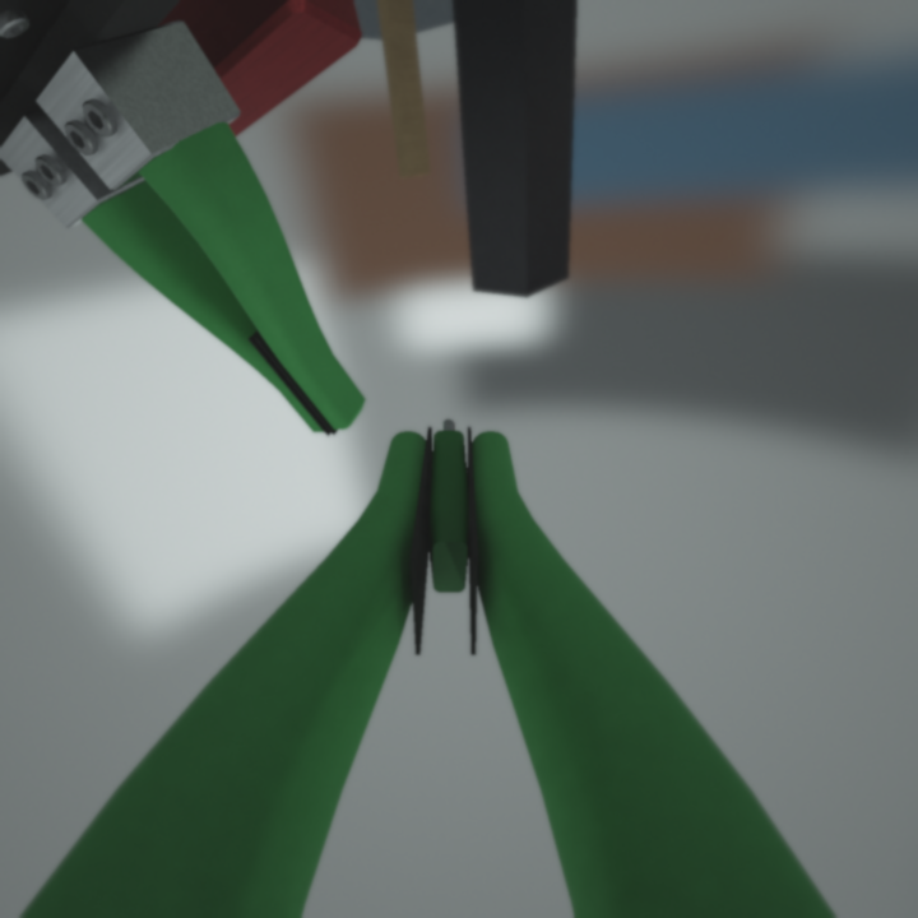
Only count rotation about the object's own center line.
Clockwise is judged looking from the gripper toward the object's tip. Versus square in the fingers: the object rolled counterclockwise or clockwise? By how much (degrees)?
clockwise, 2 degrees
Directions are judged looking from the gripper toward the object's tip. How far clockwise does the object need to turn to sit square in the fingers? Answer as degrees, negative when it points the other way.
-2
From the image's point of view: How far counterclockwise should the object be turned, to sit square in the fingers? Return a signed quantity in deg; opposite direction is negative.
2
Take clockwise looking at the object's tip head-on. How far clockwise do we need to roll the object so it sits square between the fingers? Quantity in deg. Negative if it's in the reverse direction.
2
